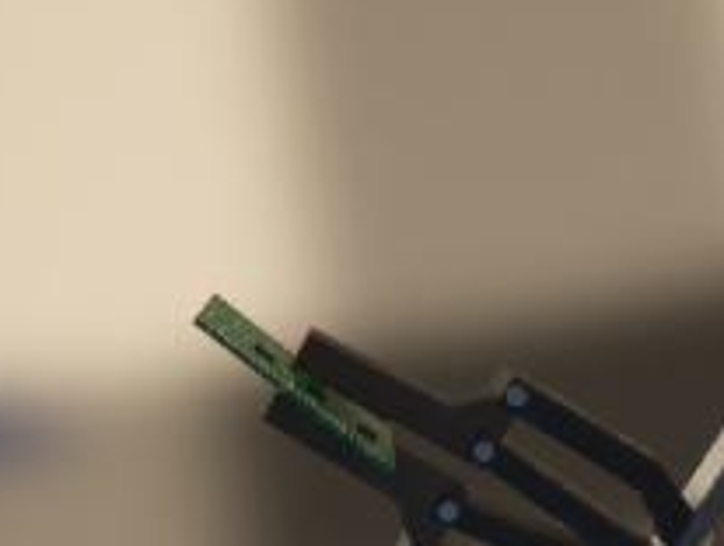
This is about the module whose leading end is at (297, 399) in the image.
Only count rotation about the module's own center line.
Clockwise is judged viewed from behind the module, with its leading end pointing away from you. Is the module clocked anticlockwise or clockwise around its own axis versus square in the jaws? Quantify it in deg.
Anticlockwise, 9 degrees
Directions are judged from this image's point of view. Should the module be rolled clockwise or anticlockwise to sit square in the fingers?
Anticlockwise
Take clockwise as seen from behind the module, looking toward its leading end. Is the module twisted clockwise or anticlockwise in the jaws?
Anticlockwise
